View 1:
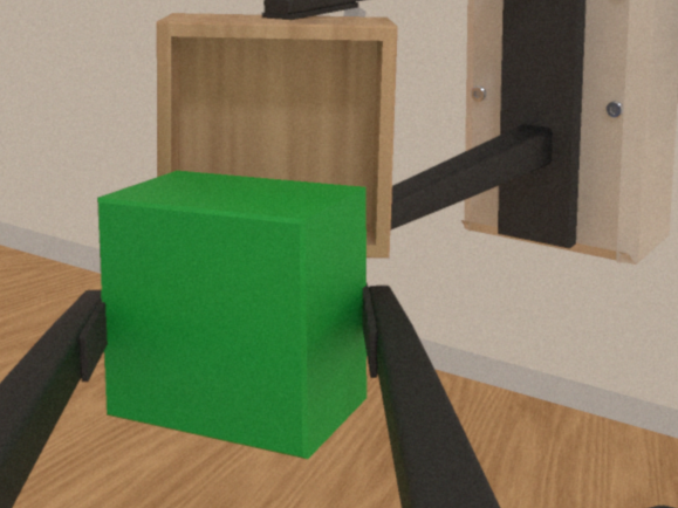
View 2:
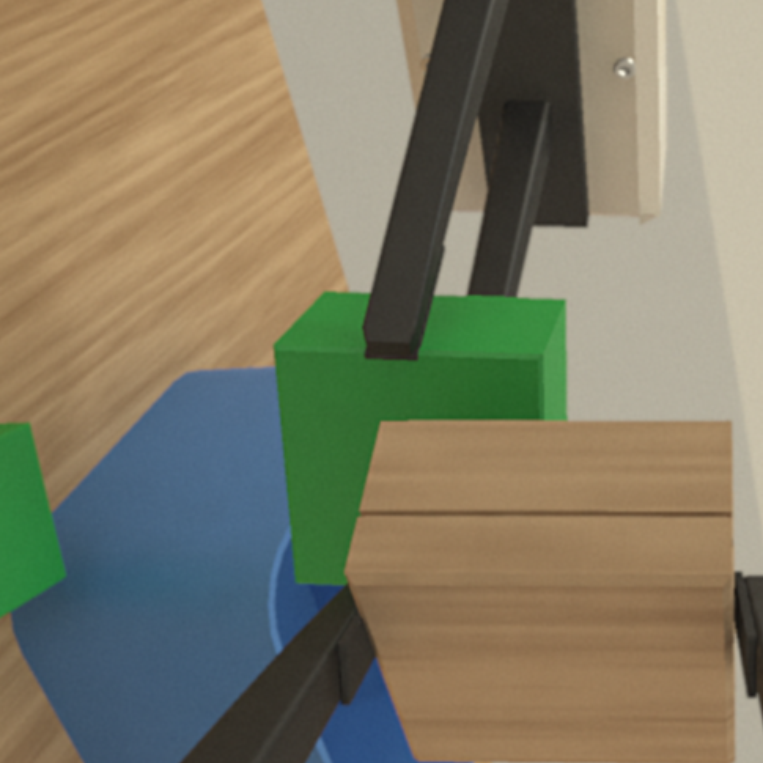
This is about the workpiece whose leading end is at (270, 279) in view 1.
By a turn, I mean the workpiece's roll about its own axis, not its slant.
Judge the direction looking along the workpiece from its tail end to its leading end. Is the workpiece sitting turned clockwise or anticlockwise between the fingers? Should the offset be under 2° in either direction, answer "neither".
neither
